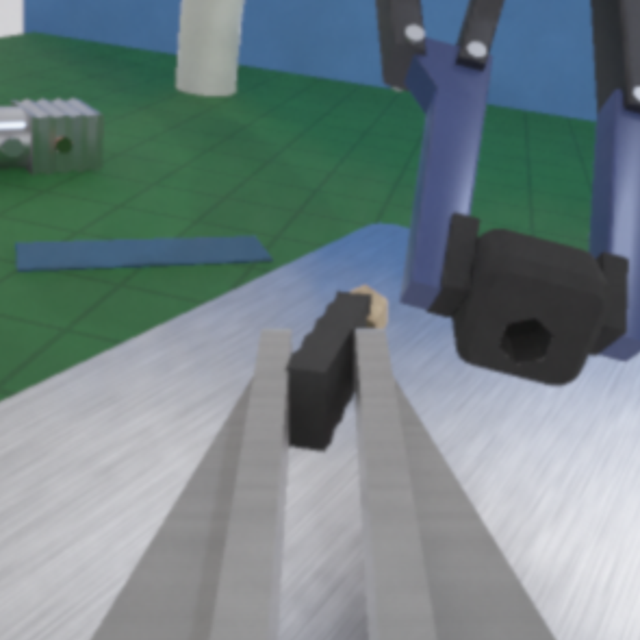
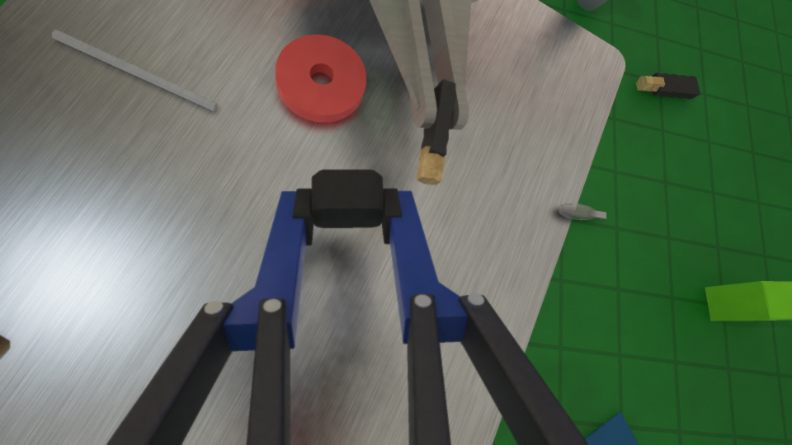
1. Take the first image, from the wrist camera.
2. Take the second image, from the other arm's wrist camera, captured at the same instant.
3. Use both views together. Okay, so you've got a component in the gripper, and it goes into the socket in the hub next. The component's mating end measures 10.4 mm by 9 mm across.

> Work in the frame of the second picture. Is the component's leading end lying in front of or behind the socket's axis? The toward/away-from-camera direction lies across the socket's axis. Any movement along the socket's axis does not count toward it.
Behind
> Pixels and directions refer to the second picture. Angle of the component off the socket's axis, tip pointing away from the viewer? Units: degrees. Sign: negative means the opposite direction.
4
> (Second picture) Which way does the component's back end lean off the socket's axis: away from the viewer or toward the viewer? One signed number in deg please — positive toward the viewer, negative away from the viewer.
4
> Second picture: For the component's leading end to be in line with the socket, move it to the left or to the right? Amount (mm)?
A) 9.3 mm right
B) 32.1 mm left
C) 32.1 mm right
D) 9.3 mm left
B
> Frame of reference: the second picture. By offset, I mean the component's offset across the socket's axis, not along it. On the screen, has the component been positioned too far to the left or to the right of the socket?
It has been positioned too far to the right.
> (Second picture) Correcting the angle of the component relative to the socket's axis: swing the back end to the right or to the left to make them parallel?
Left
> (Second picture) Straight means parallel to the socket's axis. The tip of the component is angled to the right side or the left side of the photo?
It is angled to the left side.
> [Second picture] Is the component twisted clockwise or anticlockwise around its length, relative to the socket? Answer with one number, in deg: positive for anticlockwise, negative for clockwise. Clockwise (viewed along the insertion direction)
14
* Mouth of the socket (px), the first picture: (525, 341)
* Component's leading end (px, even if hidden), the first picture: (364, 308)
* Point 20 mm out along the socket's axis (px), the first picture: (542, 400)
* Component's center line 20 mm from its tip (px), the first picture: (341, 348)
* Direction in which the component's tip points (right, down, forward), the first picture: [0.25, -0.28, 0.93]
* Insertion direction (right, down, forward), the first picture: [0.09, -0.41, 0.91]
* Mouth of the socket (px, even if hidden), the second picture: (349, 182)
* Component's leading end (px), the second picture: (428, 181)
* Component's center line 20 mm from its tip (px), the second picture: (435, 136)
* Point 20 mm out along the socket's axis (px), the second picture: (348, 137)
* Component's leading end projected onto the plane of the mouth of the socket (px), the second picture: (428, 183)
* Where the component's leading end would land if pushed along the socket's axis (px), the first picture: (365, 305)
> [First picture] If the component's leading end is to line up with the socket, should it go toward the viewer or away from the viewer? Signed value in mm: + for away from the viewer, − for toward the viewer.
11.5
